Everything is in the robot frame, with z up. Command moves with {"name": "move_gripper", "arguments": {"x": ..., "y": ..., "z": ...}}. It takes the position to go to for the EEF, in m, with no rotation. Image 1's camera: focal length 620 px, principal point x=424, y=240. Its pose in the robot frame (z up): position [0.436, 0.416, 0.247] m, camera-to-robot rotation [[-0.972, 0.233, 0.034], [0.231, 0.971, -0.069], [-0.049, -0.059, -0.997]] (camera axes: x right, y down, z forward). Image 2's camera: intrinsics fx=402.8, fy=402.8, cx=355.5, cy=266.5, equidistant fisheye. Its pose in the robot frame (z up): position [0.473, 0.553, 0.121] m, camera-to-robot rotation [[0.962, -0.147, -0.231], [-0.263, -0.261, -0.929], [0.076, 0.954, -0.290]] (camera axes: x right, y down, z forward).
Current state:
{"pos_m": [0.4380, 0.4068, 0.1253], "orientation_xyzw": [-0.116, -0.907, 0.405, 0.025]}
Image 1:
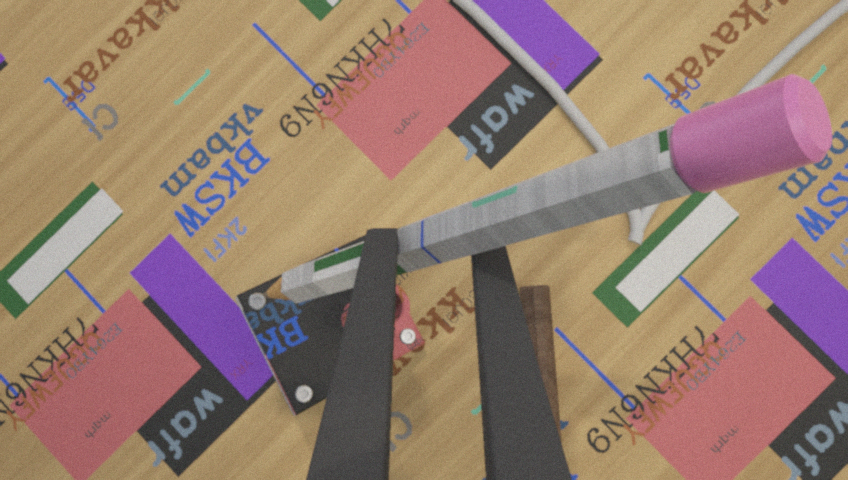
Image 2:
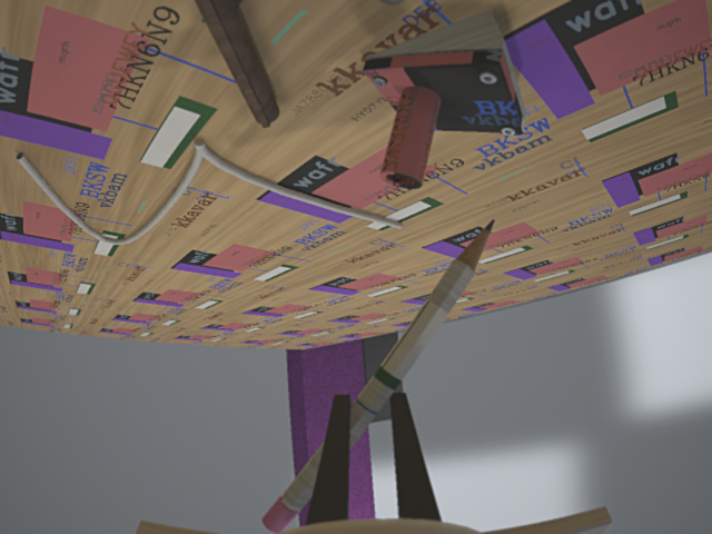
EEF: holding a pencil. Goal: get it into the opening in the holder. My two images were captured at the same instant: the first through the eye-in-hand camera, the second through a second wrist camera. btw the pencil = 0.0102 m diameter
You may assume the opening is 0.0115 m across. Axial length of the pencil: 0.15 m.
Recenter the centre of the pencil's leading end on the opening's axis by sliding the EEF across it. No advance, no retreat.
{"name": "move_gripper", "arguments": {"x": 0.4038, "y": 0.4181, "z": 0.1131}}
